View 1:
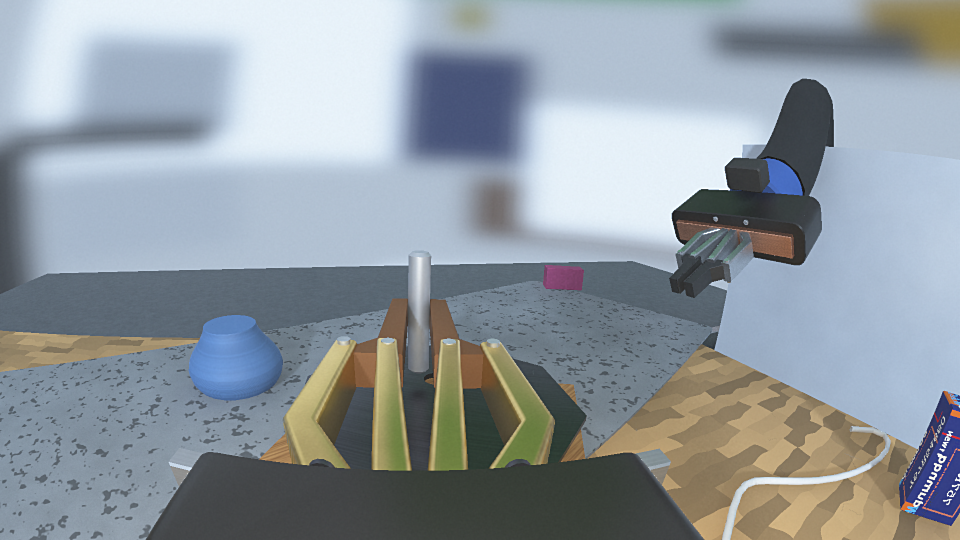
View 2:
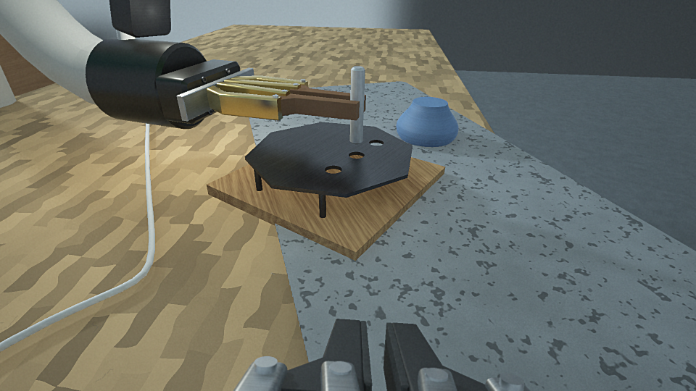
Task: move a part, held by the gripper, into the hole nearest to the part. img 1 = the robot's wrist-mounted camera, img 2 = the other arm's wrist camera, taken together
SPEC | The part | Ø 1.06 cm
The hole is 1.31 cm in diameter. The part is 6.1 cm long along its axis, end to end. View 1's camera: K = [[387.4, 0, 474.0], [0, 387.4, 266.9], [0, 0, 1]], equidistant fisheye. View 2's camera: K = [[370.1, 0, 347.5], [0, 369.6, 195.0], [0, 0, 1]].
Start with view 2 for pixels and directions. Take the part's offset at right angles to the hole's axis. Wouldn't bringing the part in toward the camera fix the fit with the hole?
Yes

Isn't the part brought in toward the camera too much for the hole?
No

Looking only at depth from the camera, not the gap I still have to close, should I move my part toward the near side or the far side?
Toward the near side.
